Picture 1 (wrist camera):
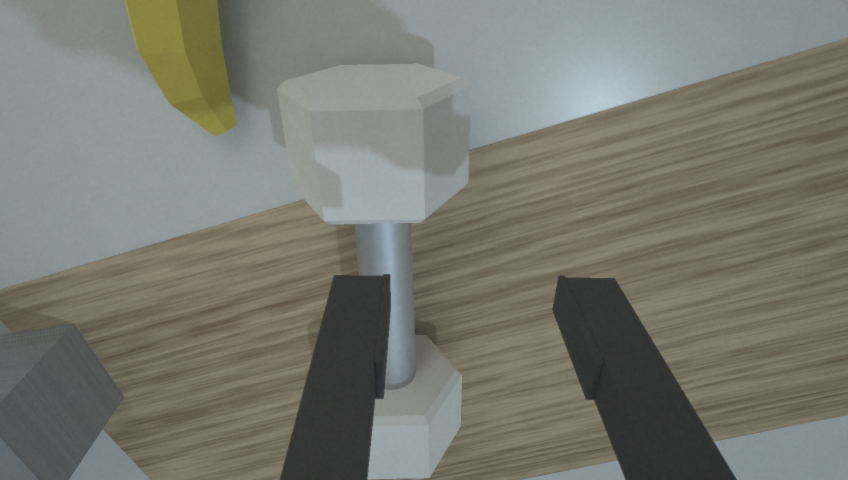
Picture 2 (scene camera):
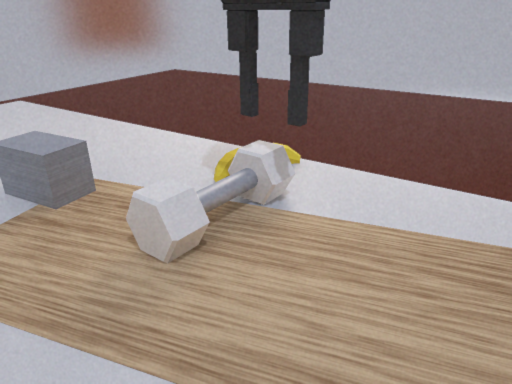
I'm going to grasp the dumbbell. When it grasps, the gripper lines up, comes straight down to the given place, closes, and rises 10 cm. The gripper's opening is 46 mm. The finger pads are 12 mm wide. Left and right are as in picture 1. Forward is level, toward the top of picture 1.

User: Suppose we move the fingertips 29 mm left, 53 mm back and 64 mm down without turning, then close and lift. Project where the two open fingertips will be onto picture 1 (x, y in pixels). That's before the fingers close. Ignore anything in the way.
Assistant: (336, 304) and (440, 305)

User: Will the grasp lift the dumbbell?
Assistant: No.

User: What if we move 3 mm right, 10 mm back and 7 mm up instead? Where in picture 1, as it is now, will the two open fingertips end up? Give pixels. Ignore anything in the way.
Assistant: (399, 335) and (564, 336)

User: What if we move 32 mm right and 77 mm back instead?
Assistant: (488, 465) and (616, 466)

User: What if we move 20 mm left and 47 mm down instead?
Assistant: (341, 214) and (468, 216)

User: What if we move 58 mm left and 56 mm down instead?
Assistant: (244, 204) and (367, 206)

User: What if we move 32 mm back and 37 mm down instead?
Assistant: (398, 301) and (520, 303)

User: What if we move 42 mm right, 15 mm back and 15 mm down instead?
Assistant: (526, 300) and (667, 301)

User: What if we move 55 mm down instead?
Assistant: (397, 204) and (520, 206)
